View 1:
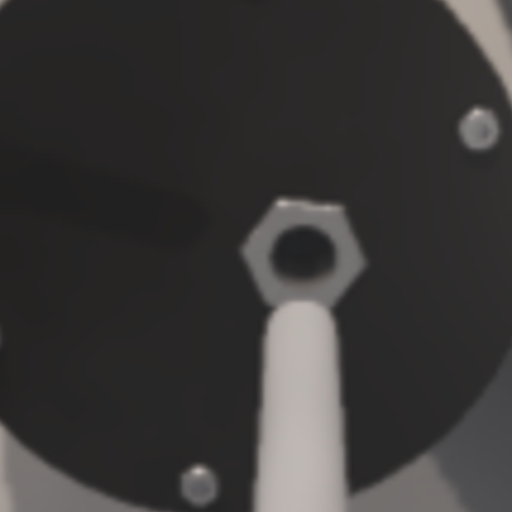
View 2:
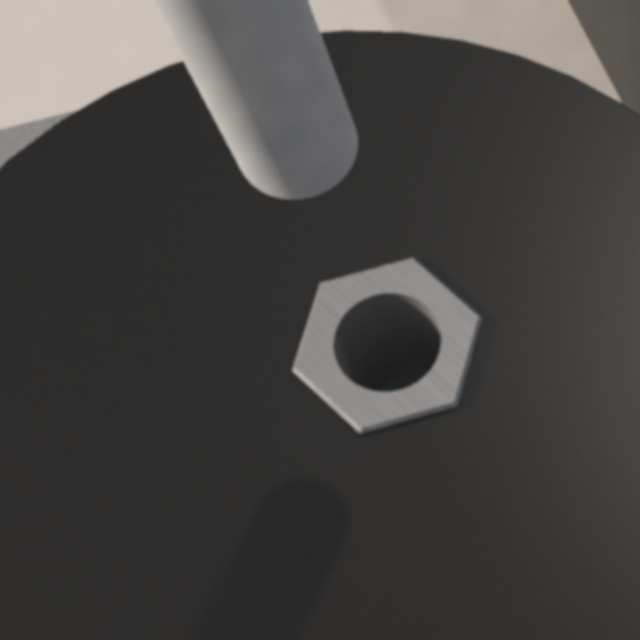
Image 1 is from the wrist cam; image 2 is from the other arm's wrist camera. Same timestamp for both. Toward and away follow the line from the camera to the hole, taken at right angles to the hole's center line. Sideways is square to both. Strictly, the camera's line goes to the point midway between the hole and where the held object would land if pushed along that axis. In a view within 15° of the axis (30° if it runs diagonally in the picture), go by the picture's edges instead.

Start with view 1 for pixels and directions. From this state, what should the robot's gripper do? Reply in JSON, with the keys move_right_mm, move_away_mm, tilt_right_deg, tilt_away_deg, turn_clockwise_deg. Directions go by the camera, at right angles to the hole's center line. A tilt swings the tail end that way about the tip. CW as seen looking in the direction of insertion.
{"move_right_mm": 0.4, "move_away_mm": 0.0, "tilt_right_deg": 0, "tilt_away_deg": 0, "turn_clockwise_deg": 0}

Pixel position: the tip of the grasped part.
(301, 333)

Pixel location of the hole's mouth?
(303, 258)

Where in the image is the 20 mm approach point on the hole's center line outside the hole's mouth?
(303, 290)

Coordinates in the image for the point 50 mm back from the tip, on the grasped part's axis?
(301, 462)

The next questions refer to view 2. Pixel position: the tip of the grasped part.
(297, 145)

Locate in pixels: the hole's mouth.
(387, 342)

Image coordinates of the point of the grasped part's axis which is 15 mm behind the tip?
(251, 41)

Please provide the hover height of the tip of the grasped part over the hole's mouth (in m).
0.0427 m

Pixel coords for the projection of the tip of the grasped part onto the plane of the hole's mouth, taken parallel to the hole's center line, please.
(386, 345)

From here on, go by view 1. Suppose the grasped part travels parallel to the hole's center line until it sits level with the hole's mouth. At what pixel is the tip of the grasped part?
(301, 258)
